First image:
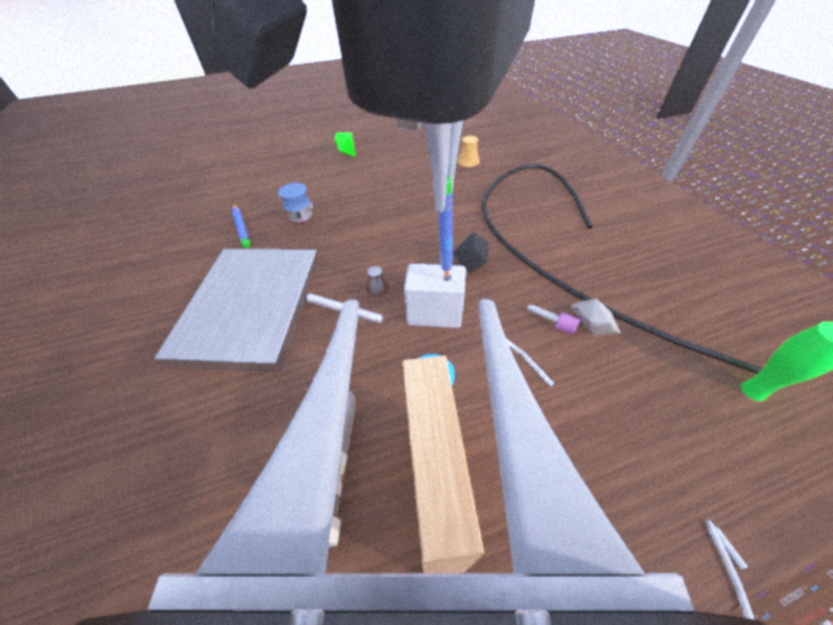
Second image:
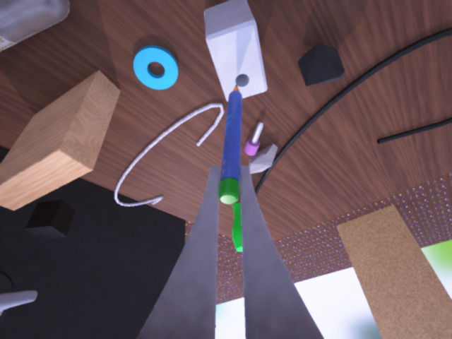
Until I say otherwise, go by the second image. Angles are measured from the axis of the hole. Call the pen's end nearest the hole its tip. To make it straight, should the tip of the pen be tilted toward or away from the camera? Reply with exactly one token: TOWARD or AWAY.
TOWARD
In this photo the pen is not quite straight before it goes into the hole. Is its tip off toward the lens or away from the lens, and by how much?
Away from the lens, 3°
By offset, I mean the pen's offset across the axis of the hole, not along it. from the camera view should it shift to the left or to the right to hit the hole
to the right
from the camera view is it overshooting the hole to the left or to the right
to the left
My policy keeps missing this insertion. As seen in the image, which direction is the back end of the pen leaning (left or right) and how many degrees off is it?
Left, 8 degrees
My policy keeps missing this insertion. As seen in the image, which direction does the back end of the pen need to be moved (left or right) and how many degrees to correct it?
Right, 8 degrees
